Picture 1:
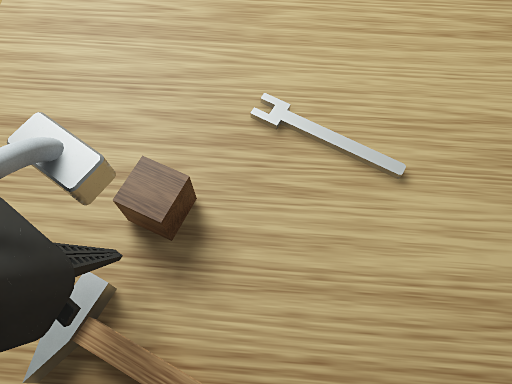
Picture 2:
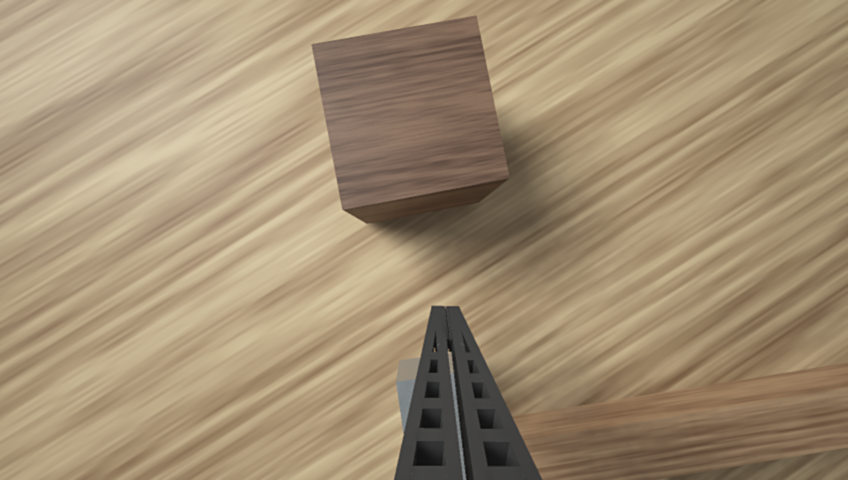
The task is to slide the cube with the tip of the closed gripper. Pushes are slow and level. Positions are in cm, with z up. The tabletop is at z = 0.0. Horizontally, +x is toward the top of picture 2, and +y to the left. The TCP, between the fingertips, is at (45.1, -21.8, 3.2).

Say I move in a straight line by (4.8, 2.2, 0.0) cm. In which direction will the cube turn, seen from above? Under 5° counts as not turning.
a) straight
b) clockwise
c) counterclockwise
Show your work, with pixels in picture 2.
The push goes from (444, 311) to (380, 169).
In picture 2, it goes mostly up.
The center of mass is at (411, 138). Projected to the push's height, it's at (411, 131).
The push's line passes left of the center of mass.
Pushing up, left of the center of mass, turns it clockwise.
Answer: b

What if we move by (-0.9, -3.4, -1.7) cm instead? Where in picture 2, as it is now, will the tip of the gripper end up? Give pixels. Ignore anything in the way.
(528, 327)

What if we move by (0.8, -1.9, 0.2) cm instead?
(500, 288)

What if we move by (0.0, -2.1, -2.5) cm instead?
(491, 301)

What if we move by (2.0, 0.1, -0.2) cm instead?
(442, 253)
